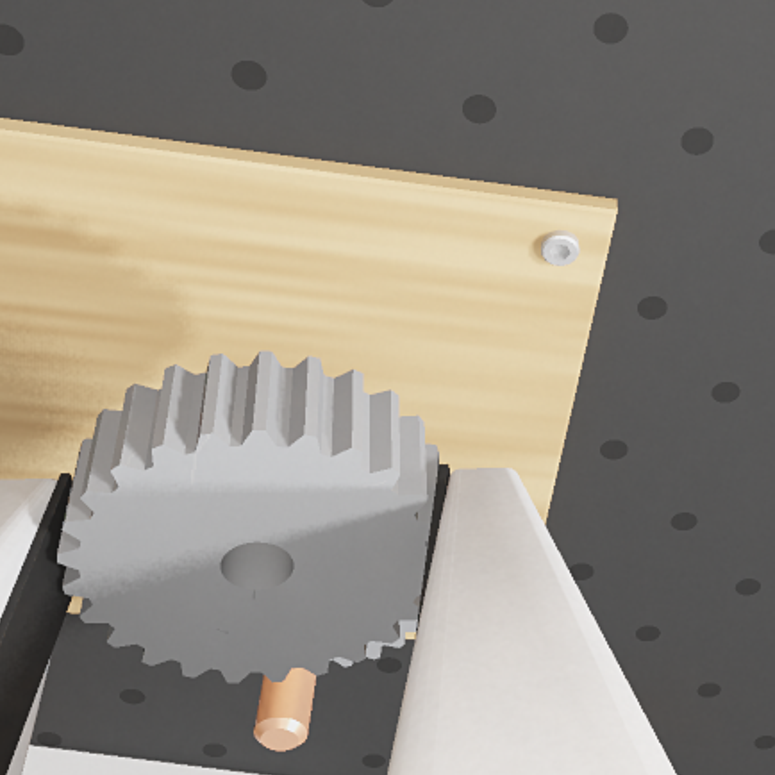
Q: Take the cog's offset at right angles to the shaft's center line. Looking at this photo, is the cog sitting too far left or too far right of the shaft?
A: It's sitting too far left.
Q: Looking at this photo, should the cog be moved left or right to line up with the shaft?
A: It should be moved right.
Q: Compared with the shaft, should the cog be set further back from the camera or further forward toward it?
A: Further back
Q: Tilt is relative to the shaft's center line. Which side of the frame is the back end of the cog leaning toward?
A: Right
